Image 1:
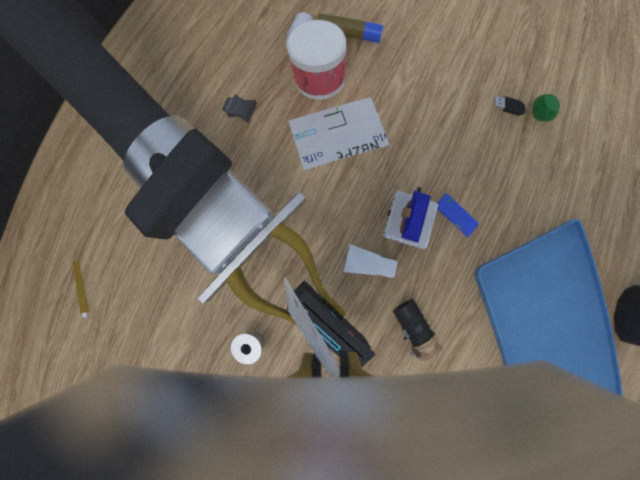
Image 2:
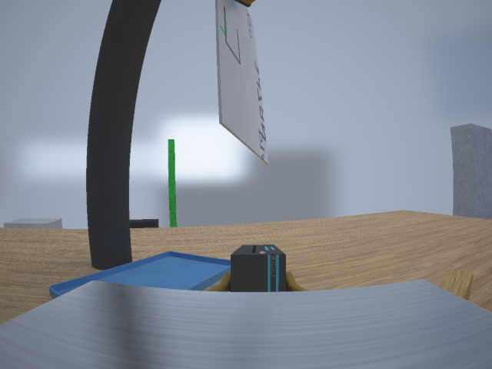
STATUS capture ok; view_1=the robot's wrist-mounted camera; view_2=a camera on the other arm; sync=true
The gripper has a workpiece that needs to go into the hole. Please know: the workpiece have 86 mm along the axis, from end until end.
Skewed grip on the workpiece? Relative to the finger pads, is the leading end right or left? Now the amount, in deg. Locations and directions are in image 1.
left, 8 degrees

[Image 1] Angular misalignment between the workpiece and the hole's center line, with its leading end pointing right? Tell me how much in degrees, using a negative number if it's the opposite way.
-3

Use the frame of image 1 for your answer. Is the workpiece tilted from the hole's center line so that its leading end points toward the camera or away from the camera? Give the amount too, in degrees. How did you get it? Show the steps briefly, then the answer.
Leading end at (311, 321)
50 mm back along its center line: (322, 350)
If it were straight, that would be at (317, 357)
The difference has a component of 5.2 px toward the camera
At about 2.35 px/mm, that's 5.2 / 2.35 = 2.2 mm
Its rear end leans asin(2.2 / 50) = 3° that way, so its leading end points away from the camera
=> away, 3 degrees

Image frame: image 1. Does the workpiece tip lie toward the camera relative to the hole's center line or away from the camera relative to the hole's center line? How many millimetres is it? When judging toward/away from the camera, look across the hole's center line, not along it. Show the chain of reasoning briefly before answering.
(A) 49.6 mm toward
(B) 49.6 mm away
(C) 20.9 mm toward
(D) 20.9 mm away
Image 1: leading end at (311, 321), hole at (333, 331)
Image 2: leading end at (250, 149), hole at (254, 248)
Let g be the gap along the axis, d the offset away from image 1's camera, and s the offset to the right in image 1
s ≈ -11.1 mm
In image 1 it looks -8.8 mm out along the axis: 0.32 g + 0.94 d + 0.07 s = -8.8
In image 2 it looks 34.9 mm out along the axis: 1.0 g + 0.05 d + 0.03 s = 34.9
Solving: g = 36.3 mm, d = -20.9 mm
=> C

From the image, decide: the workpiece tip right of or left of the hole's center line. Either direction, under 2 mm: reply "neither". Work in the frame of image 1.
left

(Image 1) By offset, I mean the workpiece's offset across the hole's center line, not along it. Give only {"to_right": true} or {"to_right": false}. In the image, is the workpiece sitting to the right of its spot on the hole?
{"to_right": false}

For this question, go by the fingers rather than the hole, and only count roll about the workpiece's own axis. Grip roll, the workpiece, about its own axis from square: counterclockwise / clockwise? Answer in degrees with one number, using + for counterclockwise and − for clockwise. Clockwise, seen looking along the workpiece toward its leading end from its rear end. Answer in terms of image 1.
30

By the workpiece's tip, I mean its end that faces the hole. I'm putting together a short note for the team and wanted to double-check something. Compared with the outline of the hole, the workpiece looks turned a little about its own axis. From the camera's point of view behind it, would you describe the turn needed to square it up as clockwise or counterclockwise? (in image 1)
Counterclockwise

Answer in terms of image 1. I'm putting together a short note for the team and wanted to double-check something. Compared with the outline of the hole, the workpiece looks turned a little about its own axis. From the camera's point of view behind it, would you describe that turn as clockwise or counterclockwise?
Clockwise
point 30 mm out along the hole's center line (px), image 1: (339, 347)
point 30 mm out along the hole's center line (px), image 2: (254, 179)
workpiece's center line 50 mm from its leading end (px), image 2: (240, 39)
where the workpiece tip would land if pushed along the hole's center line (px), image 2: (250, 252)
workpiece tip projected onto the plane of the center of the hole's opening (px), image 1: (308, 305)
